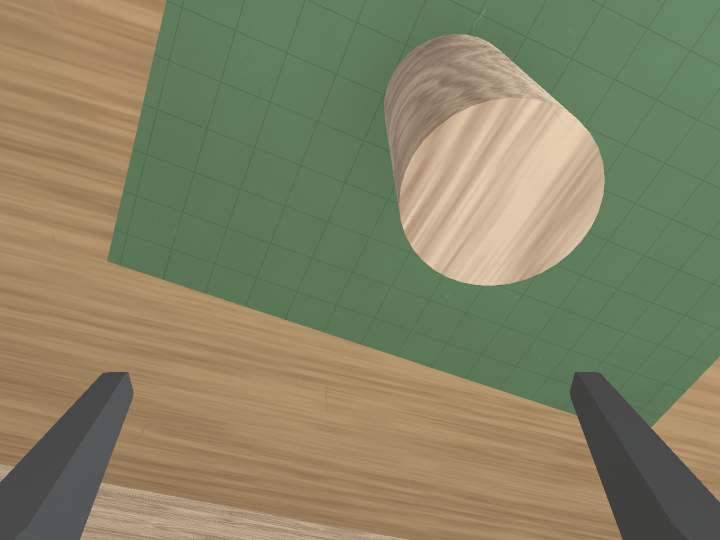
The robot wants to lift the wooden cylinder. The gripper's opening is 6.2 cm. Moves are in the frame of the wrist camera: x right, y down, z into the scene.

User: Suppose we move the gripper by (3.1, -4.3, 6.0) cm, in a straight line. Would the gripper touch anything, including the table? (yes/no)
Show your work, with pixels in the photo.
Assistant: Path of the gripper's tip: (352, 382) to (484, 160)
Height above the table: 22.6 cm to 15.4 cm
Nothing is in the way.
Answer: no
